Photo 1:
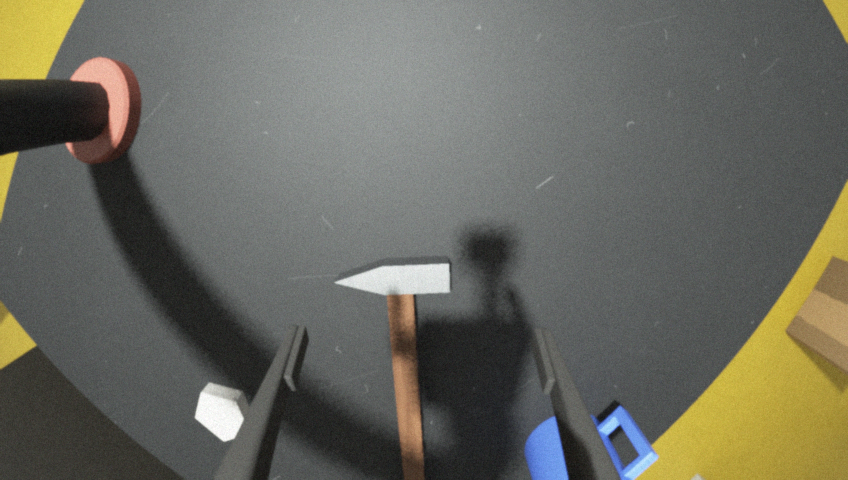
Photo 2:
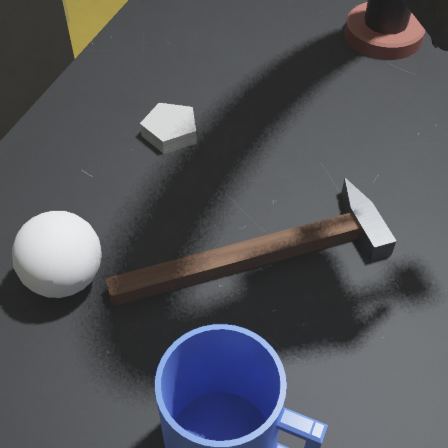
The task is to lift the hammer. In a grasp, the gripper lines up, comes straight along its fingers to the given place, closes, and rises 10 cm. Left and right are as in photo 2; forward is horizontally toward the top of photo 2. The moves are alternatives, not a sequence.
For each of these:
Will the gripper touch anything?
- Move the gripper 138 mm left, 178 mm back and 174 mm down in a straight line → Yes.
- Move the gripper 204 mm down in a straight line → Yes.
